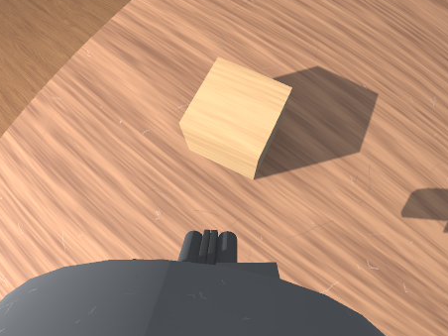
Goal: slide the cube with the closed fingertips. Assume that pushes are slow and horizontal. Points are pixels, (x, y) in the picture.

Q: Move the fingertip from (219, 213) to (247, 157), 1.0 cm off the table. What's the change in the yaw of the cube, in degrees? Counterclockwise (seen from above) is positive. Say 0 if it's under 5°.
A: 20
